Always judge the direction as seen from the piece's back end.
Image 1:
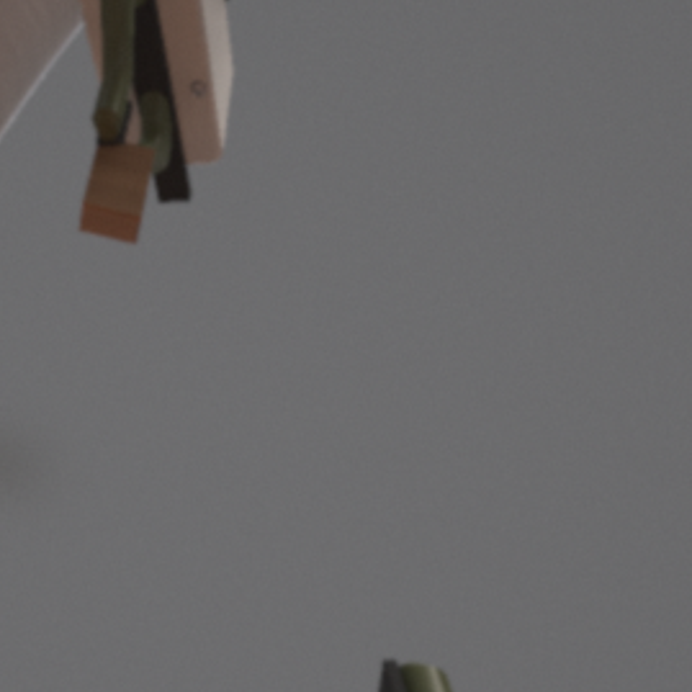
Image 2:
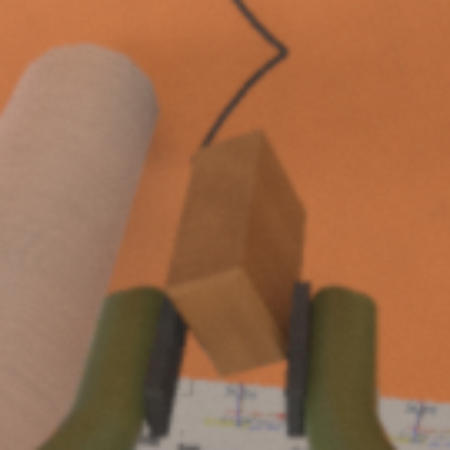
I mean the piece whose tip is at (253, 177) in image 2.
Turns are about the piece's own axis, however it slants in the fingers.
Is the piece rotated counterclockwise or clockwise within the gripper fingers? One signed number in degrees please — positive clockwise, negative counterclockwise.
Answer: -21.0
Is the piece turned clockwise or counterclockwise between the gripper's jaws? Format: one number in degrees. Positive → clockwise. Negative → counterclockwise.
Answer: -21.0
